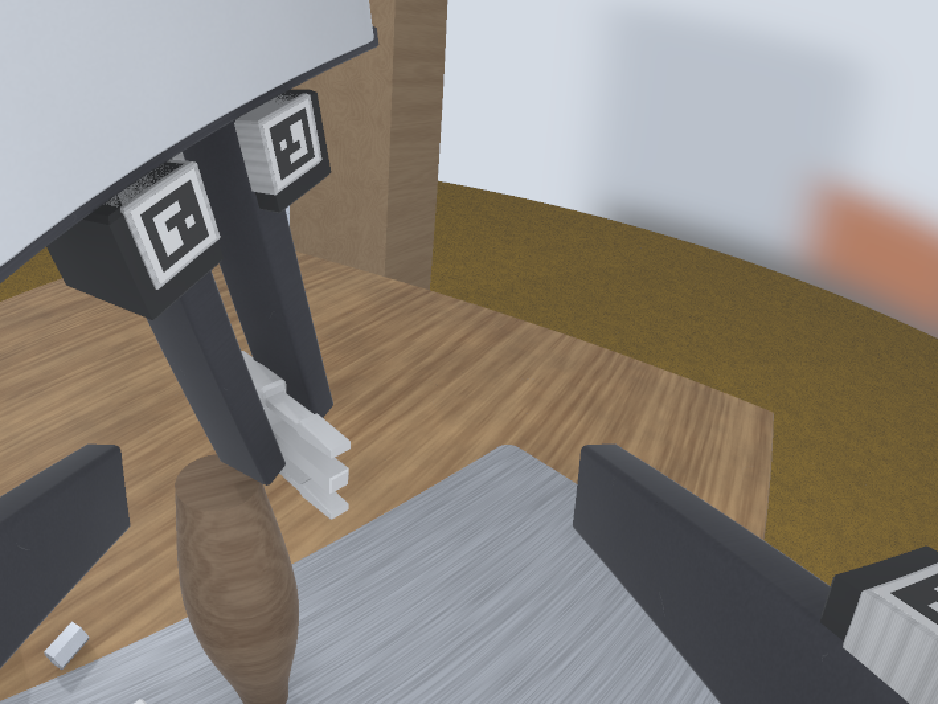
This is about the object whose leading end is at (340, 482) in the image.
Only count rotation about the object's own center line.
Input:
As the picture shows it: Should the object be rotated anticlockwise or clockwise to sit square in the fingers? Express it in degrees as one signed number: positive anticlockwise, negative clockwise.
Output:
18
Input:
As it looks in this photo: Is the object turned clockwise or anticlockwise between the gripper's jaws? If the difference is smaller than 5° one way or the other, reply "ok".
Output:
clockwise
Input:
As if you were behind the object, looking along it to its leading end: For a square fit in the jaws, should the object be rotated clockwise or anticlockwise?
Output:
clockwise
